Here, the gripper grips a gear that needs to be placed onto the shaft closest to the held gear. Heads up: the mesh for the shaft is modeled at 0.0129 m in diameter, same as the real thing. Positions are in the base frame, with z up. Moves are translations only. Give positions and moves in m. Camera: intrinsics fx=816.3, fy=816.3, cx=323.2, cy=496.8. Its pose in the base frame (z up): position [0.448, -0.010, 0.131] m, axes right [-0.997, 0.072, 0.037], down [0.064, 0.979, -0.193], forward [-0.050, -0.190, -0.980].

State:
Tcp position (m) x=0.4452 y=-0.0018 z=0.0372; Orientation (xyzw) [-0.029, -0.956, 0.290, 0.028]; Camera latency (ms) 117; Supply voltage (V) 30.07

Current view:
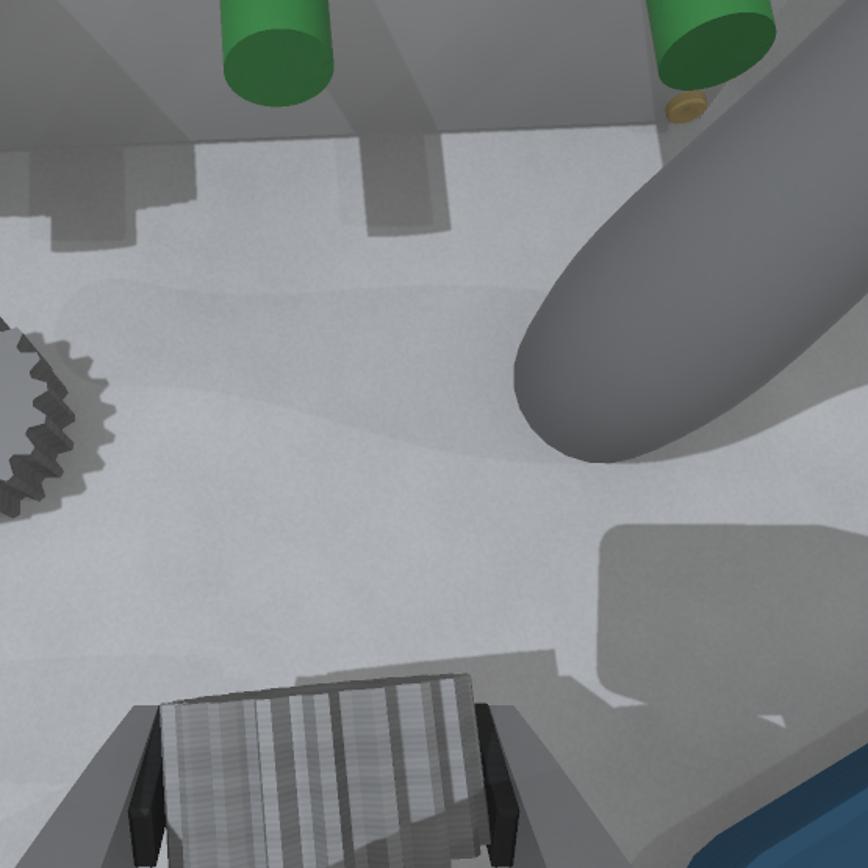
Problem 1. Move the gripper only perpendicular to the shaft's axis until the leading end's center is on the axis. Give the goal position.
x=0.4445 y=-0.0018 z=0.0394

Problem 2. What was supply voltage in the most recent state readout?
30.07 V
